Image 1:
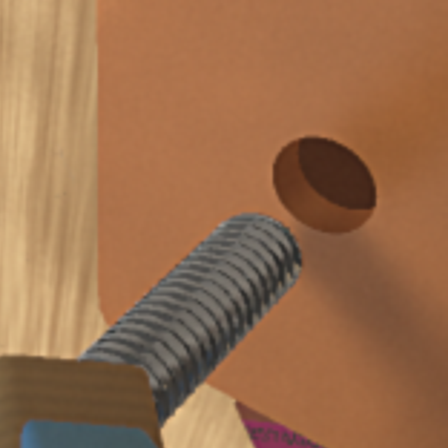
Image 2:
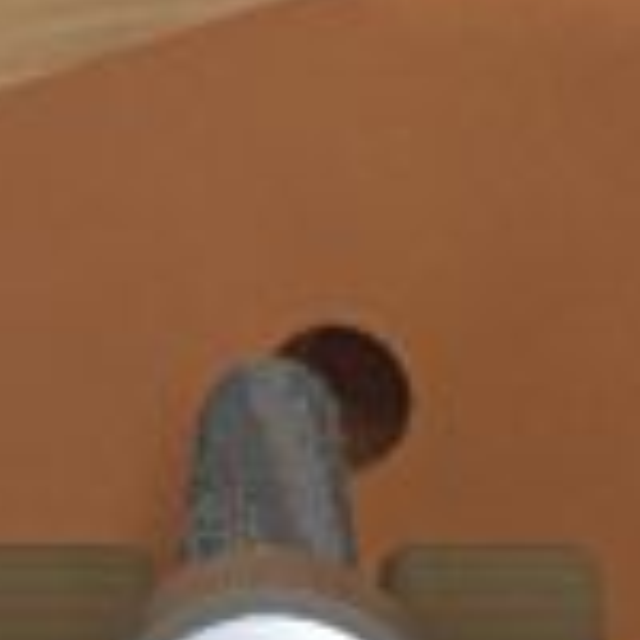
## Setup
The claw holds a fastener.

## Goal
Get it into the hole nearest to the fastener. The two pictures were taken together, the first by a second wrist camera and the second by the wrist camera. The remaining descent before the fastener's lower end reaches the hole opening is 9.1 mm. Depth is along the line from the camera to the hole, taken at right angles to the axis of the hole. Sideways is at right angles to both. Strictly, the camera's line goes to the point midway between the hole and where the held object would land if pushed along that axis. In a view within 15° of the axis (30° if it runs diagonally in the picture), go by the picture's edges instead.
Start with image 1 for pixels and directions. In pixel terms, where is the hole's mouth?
[322, 186]

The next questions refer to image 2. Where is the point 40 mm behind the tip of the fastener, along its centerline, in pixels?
[268, 619]

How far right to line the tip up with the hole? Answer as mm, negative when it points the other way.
3

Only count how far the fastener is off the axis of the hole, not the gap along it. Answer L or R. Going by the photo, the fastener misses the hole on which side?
L

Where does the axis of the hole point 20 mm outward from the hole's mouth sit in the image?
[284, 454]

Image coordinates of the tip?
[268, 422]

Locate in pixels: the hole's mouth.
[334, 400]

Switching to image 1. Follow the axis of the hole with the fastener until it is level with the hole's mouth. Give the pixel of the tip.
[309, 206]

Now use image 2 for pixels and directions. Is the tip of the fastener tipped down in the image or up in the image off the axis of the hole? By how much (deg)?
up, 4 deg

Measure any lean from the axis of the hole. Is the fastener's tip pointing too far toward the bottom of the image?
No

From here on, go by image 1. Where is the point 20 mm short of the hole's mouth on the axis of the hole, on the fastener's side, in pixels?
[202, 295]

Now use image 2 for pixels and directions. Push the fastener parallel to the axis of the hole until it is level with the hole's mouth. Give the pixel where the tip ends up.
[292, 399]

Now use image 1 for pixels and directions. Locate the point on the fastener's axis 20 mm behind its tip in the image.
[158, 352]

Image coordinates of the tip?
[257, 253]

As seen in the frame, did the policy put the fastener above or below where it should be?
Below

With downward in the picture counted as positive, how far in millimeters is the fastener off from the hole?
+1 mm

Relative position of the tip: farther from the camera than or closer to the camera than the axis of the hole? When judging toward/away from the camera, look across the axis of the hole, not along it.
farther

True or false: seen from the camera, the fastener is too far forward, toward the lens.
False
